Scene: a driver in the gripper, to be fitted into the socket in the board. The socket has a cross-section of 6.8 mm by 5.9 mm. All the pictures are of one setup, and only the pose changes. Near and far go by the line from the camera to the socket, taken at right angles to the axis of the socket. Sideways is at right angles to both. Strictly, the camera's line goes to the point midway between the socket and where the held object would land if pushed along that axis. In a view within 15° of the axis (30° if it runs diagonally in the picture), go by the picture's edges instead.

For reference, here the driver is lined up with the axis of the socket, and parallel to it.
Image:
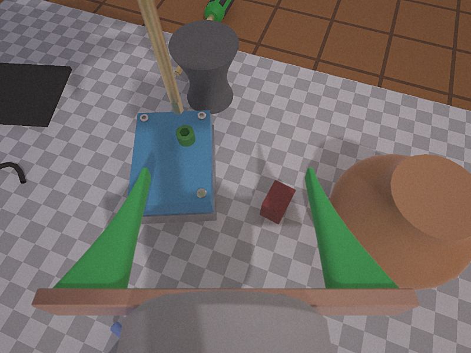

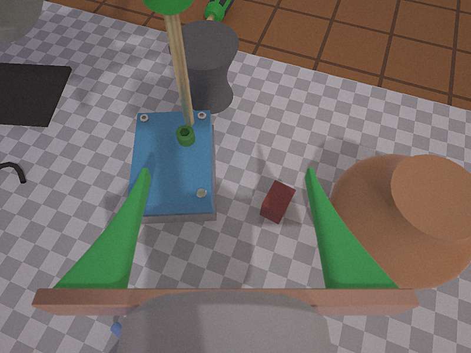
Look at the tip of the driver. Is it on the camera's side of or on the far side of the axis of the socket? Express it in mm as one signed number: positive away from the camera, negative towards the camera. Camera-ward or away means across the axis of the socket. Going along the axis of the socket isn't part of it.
1.9

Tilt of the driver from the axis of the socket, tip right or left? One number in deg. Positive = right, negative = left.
-3

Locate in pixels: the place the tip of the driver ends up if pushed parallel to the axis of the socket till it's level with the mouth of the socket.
(190, 128)

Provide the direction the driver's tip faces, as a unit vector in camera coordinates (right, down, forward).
[-0.05, 0.38, 0.93]

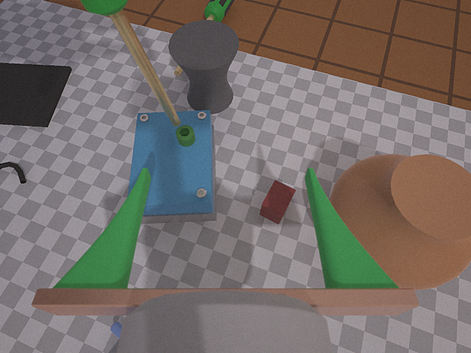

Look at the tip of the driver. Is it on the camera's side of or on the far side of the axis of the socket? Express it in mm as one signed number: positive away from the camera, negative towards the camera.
6.3

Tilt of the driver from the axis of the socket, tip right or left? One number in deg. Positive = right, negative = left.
7

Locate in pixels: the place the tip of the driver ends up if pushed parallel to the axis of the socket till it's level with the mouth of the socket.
(177, 125)

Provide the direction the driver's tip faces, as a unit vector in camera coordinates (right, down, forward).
[0.14, 0.41, 0.90]

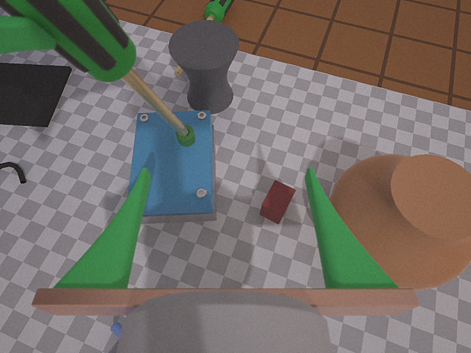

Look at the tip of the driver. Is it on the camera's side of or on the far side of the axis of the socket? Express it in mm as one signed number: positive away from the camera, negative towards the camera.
-1.2

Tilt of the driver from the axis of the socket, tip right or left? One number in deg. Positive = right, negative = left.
12

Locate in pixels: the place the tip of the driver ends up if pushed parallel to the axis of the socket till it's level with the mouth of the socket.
(184, 133)

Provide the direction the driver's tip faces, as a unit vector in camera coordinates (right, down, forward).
[0.15, 0.16, 0.98]

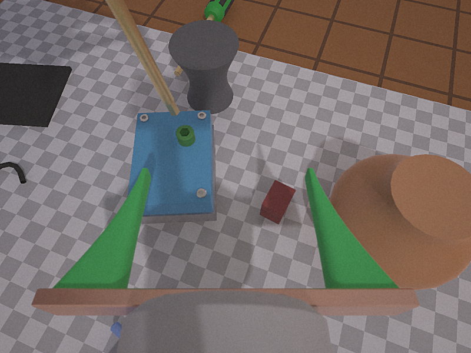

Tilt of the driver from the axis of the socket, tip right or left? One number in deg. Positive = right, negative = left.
8

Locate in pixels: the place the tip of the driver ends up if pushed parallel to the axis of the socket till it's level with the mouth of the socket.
(181, 132)

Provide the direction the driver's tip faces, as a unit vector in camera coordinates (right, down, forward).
[0.17, 0.44, 0.88]

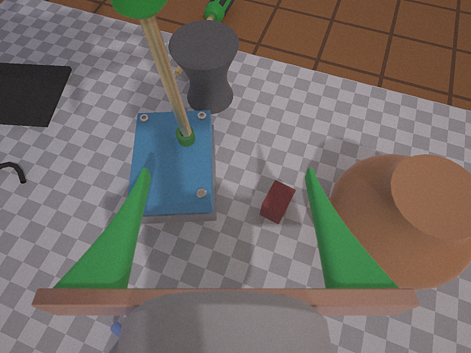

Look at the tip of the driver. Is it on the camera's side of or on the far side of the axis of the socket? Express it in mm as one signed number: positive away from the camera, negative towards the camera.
-8.6

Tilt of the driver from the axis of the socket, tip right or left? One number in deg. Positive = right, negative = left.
2

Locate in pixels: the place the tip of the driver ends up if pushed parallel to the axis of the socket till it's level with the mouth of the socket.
(189, 142)

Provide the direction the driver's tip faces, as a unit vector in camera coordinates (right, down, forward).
[0.04, 0.40, 0.92]

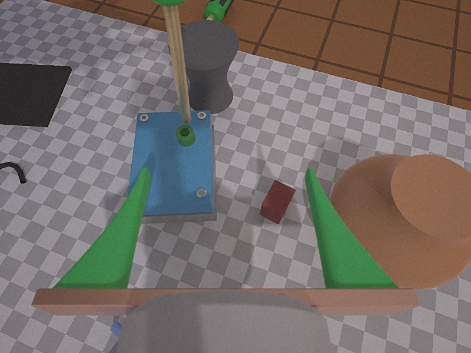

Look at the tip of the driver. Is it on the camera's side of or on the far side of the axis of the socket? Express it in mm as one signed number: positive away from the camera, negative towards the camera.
4.9

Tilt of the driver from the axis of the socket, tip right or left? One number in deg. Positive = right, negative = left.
-4

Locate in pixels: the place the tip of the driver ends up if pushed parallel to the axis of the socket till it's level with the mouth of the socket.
(187, 124)

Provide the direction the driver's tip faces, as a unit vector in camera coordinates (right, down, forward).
[-0.06, 0.43, 0.90]

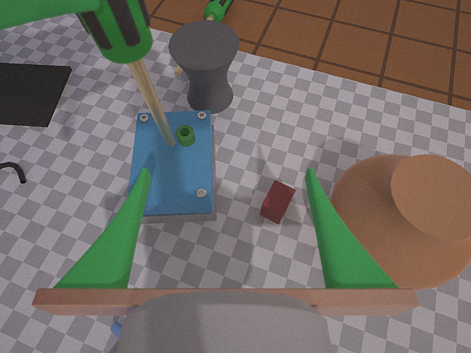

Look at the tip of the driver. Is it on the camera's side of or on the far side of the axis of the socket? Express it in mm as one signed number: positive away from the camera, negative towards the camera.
-4.8

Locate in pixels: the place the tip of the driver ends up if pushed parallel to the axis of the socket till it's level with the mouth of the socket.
(171, 143)

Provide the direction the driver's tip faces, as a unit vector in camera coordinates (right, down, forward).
[-0.01, 0.31, 0.95]
